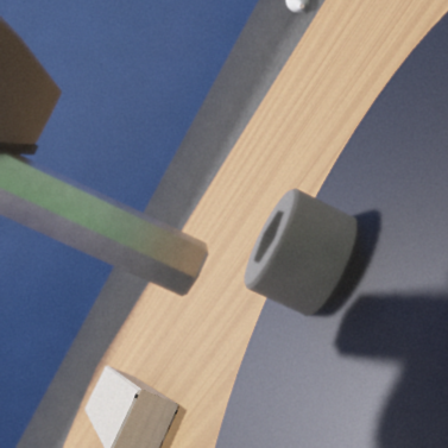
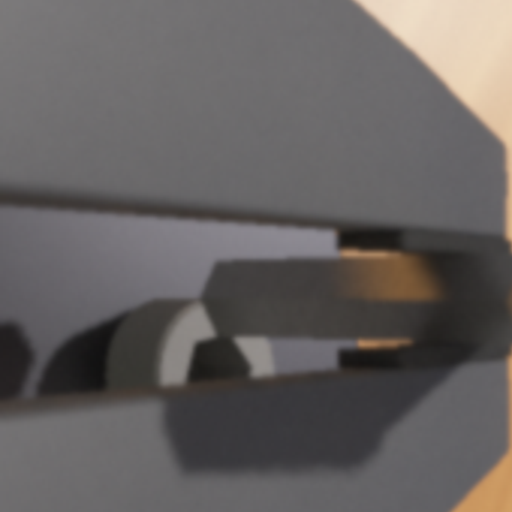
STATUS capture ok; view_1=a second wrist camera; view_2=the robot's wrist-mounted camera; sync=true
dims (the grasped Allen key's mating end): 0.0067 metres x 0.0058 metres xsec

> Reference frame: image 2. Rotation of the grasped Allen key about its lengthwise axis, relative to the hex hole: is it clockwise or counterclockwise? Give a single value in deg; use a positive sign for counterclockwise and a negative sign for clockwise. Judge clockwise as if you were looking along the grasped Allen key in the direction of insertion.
-10

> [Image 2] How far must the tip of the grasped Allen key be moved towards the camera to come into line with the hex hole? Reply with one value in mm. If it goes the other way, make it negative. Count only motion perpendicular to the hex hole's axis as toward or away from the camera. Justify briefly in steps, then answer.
Image 2: tip at (229, 298), hex hole at (218, 376)
Image 1: tip at (197, 270), hex hole at (268, 236)
Let g be the gap along the axis, d the offset away from image 2's camera, and s the offset downward in image 2
s ≈ -6.2 mm
In image 2 it looks 0.6 mm out along the axis: 0.59 g + 0.81 d + 0.04 s = 0.6
In image 1 it looks 5.3 mm out along the axis: 0.98 g + 0.19 d - 0.04 s = 5.3
Solving: g = 5.8 mm, d = -3.2 mm
Answer: -3.2

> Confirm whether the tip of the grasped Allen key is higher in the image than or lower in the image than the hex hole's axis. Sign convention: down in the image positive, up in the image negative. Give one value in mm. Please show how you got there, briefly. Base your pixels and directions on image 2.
Tip at (229, 298), hex hole at (218, 376)
Gap along the axis ≈ 5.8 mm
Pushed straight in, it lands at (188, 298)
Its miss has a component of 77.7 px up in the image
Scale that way ≈ 12.45 px/mm
Offset = 77.7 / 12.45 = 6.2 mm
Answer: -6.2
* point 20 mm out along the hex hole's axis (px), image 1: (106, 158)
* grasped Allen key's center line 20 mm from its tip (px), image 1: (23, 190)
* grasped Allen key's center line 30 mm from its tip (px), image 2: (503, 298)
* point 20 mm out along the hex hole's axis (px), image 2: (375, 385)
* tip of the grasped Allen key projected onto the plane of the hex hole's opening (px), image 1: (244, 292)

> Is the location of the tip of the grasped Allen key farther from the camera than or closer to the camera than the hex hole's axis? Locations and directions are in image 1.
closer

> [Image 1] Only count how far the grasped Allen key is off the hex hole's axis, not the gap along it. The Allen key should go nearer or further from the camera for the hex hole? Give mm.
Further, 1.7 mm.
